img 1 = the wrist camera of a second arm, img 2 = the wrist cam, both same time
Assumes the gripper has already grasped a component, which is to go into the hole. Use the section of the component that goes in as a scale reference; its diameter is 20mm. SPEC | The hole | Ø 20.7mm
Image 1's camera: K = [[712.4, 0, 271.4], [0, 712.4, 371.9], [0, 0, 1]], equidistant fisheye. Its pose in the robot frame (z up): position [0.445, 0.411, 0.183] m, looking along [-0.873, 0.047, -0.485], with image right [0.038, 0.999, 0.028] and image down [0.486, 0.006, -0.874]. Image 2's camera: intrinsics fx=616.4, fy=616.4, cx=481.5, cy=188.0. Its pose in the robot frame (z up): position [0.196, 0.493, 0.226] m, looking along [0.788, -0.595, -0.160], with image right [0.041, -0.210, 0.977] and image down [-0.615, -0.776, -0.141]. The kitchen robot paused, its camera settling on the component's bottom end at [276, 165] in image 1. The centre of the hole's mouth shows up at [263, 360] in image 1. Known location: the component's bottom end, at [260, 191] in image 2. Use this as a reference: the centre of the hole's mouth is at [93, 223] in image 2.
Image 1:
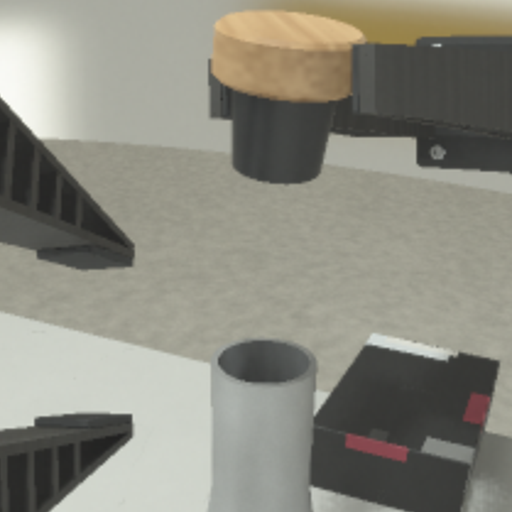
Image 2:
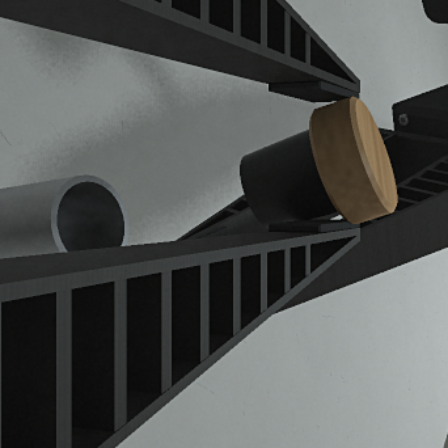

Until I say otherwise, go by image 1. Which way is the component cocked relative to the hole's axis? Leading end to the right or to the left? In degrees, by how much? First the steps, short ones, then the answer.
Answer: Leading end at [276, 165]
20 mm back along its center line: [286, 69]
If it were straight, that would be at [279, 65]
The difference has a component of 7.3 px to the right
At about 5.29 px/mm, that's 7.3 / 5.29 = 1.4 mm
Its rear end leans asin(1.4 / 20) = 4° that way, so its leading end points to the left
Final answer: 4 deg left
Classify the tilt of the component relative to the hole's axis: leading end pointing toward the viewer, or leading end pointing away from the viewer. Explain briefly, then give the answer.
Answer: If it were straight, the component would be seen about 78° from end-on
It's seen about 67° from end-on
Its rear end leans 78 - 67 = 11° toward the viewer, so its leading end points away from the viewer
Final answer: away
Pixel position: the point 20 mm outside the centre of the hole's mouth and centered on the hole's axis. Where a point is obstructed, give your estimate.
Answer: [266, 277]
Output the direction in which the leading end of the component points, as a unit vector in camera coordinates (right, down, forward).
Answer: [-0.09, 0.76, 0.64]
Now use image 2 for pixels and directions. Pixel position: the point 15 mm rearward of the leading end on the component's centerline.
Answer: [321, 171]
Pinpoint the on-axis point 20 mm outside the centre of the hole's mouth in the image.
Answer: [166, 212]
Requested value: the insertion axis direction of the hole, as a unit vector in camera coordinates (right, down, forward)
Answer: [-0.98, 0.14, 0.16]
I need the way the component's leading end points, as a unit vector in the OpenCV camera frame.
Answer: [-0.95, 0.31, 0.04]
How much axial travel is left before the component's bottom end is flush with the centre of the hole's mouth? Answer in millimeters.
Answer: 44.6 mm
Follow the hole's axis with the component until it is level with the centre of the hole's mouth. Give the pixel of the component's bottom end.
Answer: [91, 217]
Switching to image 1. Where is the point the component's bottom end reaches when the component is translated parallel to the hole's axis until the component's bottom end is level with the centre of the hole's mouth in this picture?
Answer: [270, 362]
